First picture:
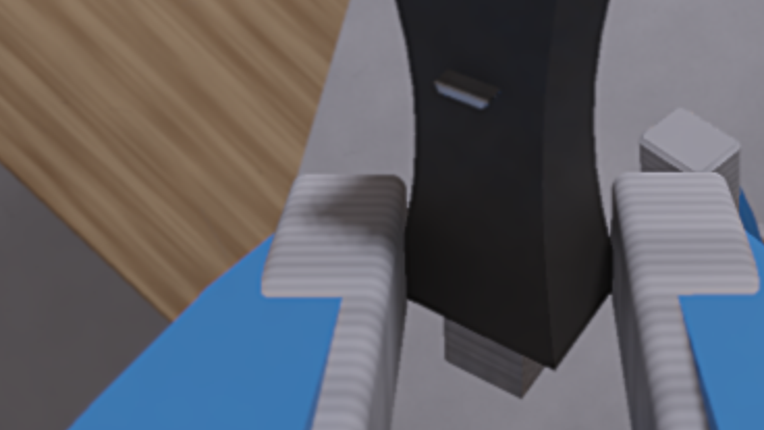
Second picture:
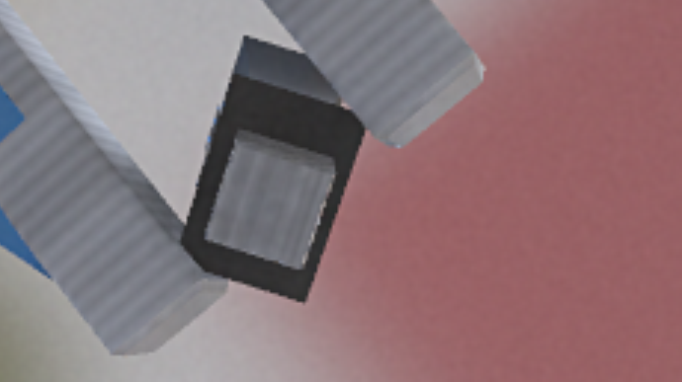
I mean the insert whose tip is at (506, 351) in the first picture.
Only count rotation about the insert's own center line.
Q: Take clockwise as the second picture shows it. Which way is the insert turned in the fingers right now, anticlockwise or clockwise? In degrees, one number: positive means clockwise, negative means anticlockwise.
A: -32

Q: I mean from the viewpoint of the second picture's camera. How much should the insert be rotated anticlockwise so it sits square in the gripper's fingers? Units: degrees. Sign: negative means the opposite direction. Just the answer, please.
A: -32

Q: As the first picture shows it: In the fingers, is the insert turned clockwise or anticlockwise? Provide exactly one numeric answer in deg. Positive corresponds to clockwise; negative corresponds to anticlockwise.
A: +32

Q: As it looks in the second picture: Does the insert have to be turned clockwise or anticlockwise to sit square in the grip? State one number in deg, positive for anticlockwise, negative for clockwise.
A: -32

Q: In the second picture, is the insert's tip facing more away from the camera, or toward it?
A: Toward
